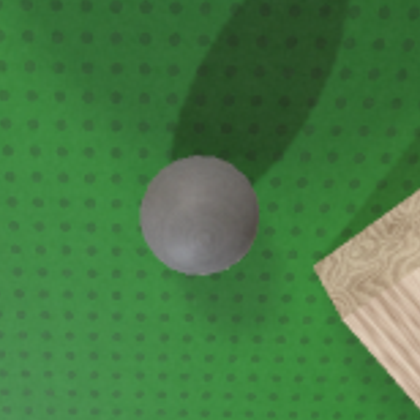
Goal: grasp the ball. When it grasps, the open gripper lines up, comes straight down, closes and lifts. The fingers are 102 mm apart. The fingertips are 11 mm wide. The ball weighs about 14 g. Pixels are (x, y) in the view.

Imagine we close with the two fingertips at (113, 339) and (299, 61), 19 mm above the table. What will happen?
It's held firmly, and lifts cleanly.
